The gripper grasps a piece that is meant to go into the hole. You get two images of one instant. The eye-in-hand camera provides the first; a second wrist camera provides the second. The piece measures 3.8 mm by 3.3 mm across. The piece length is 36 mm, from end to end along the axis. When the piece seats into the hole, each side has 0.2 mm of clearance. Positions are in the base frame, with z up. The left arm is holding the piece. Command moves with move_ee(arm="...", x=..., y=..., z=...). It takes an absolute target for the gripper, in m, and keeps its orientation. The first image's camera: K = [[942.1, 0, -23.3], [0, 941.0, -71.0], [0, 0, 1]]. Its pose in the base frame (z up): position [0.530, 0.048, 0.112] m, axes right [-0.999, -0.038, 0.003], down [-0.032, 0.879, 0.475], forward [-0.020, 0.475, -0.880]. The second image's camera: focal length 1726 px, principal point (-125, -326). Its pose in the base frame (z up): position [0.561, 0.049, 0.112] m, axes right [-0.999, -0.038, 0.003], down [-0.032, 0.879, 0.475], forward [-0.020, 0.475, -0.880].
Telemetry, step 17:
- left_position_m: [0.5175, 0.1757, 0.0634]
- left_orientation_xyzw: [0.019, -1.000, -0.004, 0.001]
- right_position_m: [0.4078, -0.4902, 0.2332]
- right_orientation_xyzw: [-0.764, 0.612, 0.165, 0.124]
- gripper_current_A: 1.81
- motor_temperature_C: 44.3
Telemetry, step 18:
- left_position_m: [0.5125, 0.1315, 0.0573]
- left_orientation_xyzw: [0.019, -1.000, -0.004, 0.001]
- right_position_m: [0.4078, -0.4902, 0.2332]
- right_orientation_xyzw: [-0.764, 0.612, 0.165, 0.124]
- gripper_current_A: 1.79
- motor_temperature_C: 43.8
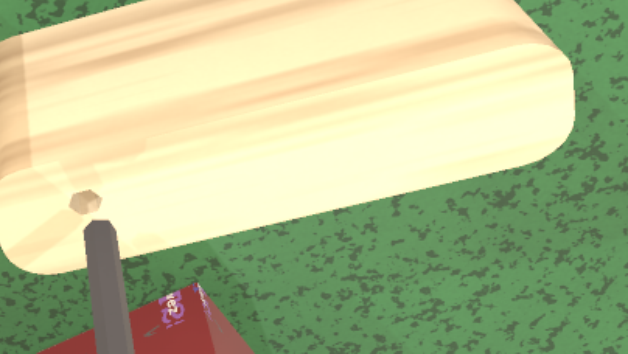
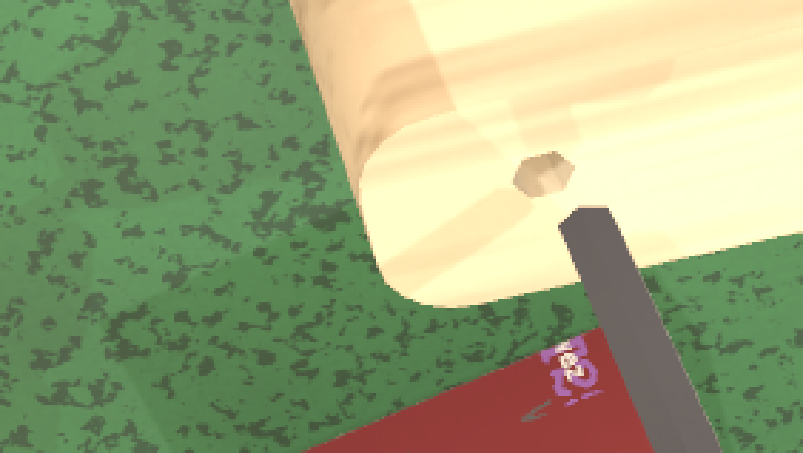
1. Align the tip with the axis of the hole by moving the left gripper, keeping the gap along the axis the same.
move_ee(arm="left", x=0.5136, y=0.1319, z=0.0573)
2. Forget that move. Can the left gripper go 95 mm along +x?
move_ee(arm="left", x=0.6075, y=0.1315, z=0.0573)
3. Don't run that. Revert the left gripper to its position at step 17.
move_ee(arm="left", x=0.5175, y=0.1757, z=0.0634)
